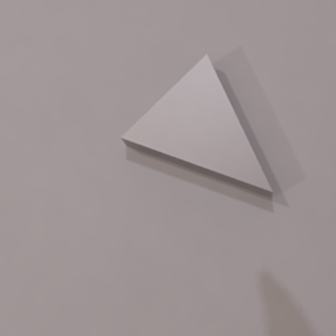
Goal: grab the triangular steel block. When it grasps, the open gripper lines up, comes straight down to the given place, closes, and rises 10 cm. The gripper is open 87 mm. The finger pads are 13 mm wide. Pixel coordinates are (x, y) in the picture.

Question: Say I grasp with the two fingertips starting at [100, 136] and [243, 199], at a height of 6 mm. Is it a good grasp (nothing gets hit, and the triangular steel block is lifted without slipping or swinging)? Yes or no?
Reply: No
